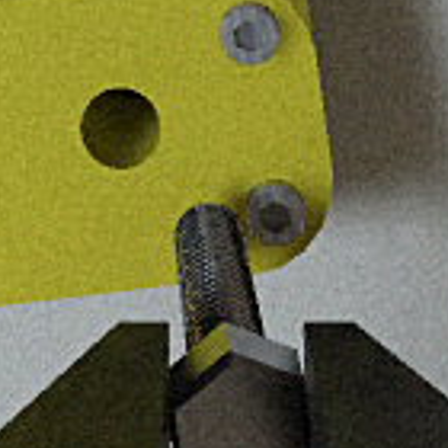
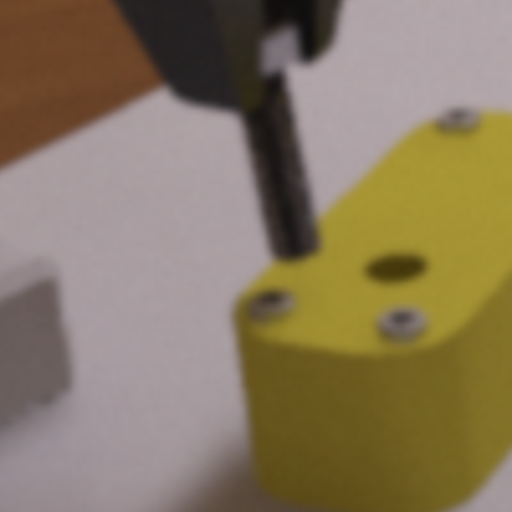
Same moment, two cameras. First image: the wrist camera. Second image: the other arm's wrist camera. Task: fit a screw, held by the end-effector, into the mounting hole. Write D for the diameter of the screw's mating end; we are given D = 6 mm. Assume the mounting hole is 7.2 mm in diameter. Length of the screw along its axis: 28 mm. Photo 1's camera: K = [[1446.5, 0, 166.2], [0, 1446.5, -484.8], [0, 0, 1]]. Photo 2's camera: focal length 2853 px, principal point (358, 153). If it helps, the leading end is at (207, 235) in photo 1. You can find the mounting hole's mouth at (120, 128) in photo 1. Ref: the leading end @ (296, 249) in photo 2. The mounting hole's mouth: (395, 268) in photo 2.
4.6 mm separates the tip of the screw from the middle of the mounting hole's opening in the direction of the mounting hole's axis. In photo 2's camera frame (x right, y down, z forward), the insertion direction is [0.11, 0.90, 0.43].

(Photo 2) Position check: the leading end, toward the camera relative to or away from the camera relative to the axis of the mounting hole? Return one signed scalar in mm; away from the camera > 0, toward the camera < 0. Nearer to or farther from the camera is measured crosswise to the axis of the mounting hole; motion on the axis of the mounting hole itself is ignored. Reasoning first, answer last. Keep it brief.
Photo 2: leading end at (296, 249), mounting hole at (395, 268)
Photo 1: leading end at (207, 235), mounting hole at (120, 128)
Let g be the gap along the axis, d the offset away from photo 2's camera, and s the offset to the right in photo 2
s ≈ -10.4 mm
In photo 2 it looks 3.2 mm out along the axis: 0.89 g + 0.46 d + 0.01 s = 3.2
In photo 1 it looks 9.1 mm across the axis (right is positive): -0.63 d - 0.78 s = 9.1
Solving: g = 4.5 mm, d = -1.6 mm
=> -1.6
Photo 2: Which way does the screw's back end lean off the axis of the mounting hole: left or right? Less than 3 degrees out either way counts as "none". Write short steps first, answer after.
Leading end at (296, 249)
10 mm back along its center line: (279, 171)
If it were straight, that would be at (285, 166)
The difference has a component of 6.4 px left
At about 9.43 px/mm, that's 6.4 / 9.43 = 0.7 mm
Its back end leans asin(0.7 / 10) = 4° that way, so its leading end points right
=> Left
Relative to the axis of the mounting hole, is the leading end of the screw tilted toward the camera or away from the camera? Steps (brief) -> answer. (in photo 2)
If it were straight, the screw would be seen about 63° from end-on
It's seen about 59° from end-on
Its back end leans 63 - 59 = 4° toward the camera, so its leading end points away from the camera
=> Away
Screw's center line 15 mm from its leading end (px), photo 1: (223, 329)
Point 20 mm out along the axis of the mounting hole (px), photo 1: (98, 232)
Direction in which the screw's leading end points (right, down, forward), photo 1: [-0.05, 0.03, 1.00]
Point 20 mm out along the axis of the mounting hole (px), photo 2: (376, 101)
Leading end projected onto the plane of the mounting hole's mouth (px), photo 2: (301, 287)
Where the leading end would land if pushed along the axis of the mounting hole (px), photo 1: (208, 211)
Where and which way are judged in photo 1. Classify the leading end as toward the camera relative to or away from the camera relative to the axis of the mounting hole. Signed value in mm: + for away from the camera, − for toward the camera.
6.1
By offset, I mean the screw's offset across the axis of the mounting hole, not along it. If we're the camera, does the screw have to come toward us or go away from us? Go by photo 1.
toward us
